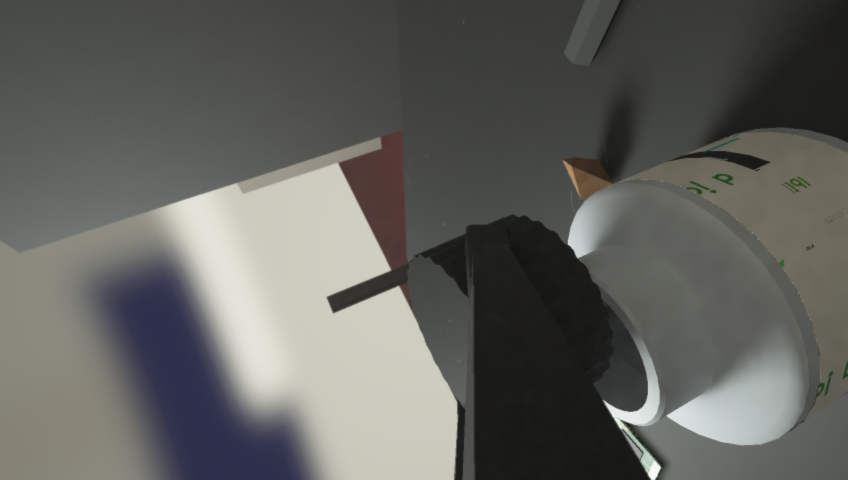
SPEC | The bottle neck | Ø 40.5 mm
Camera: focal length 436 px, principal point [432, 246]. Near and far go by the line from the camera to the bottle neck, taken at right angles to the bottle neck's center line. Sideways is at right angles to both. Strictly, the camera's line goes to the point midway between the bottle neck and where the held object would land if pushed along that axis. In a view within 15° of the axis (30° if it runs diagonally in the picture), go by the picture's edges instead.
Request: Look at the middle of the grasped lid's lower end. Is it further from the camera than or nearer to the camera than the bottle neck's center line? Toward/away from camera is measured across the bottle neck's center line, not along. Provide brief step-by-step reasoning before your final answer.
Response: Leading end at [540, 299], bottle neck at [592, 345]
Gap along the axis ≈ 2.6 mm
Pushed straight on, it lands at [548, 295]
Its miss has a component of 13.5 px further from the camera
Scale that way ≈ 1.8 px/mm
Offset = 13.5 / 1.8 = 7.5 mm
Answer: Further
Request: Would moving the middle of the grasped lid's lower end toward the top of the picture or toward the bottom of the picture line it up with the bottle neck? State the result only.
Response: Down
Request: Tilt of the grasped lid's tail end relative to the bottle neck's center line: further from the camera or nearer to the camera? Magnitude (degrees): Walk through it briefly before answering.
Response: If it were straight, the grasped lid would be seen about 65° from end-on
It's seen about 60° from end-on
Its tail end leans 65 - 60 = 5° nearer to the camera, so its leading end points further from the camera
Answer: Nearer, 5 deg
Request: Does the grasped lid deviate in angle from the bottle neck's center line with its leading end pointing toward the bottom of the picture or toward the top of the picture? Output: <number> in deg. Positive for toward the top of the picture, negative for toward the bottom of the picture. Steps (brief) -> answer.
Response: Leading end at [540, 299]
20 mm back along its center line: [478, 332]
If it were straight, that would be at [474, 330]
The difference has a component of 4.0 px toward the bottom of the picture
At about 4.08 px/mm, that's 4.0 / 4.08 = 1.0 mm
Its tail end leans asin(1.0 / 20) = 3° that way, so its leading end points toward the top of the picture
Answer: 3
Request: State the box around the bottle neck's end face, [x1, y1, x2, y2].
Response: [543, 270, 659, 423]
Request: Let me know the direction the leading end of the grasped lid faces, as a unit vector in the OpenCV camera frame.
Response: [0.86, -0.37, 0.35]
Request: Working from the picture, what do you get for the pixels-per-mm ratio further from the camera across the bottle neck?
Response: 2.0
